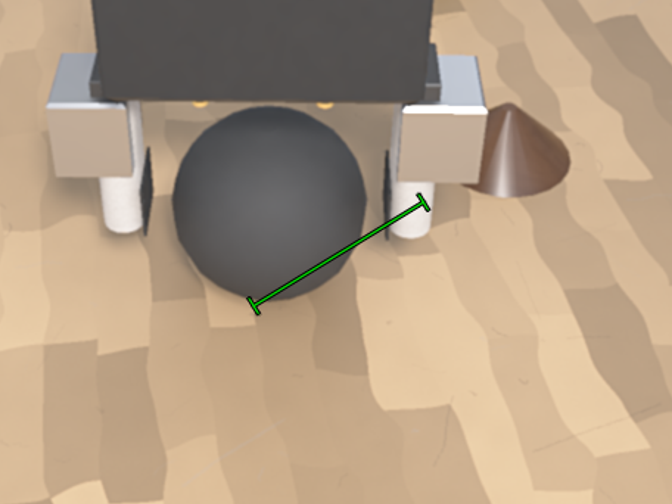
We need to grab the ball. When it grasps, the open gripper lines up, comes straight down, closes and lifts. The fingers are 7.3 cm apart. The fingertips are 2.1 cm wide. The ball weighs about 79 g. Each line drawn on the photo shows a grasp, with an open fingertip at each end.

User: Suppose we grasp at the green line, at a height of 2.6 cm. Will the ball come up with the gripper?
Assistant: No
